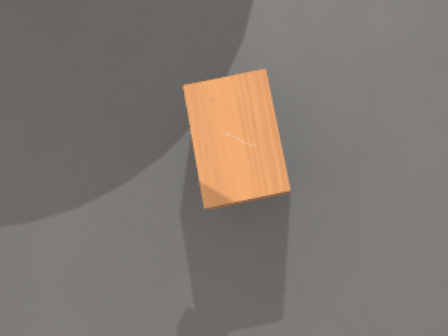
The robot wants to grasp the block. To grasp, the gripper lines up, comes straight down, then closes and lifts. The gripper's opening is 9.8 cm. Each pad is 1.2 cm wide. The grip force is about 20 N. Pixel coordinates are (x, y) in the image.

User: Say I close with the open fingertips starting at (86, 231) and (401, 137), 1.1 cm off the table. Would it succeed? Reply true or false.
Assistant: true
